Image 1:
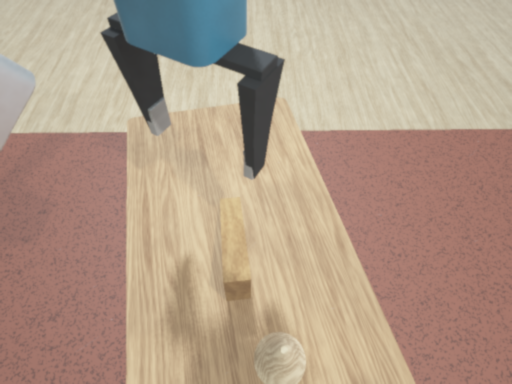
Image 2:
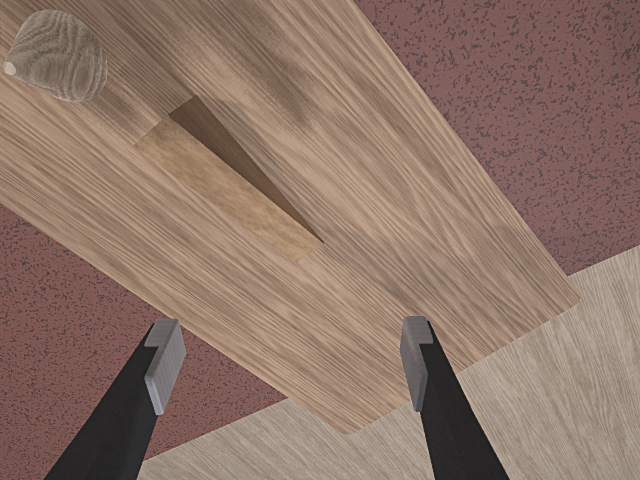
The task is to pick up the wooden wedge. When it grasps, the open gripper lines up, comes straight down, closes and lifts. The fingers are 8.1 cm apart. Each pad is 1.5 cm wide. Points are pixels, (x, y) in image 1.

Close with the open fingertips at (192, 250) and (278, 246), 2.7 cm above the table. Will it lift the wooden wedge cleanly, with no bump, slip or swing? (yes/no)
yes
